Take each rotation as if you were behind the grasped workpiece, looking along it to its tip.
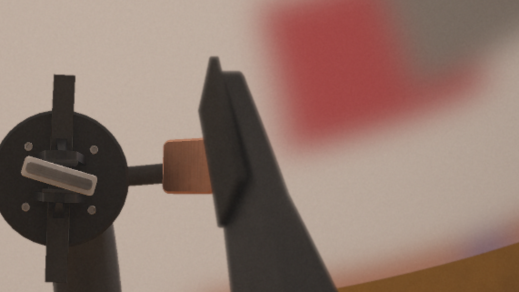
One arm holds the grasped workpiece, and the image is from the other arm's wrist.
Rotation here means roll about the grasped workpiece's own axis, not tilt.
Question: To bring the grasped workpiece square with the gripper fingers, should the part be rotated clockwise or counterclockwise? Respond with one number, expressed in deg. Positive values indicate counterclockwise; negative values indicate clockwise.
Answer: -14
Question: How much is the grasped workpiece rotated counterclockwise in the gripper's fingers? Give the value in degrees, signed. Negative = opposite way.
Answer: 14
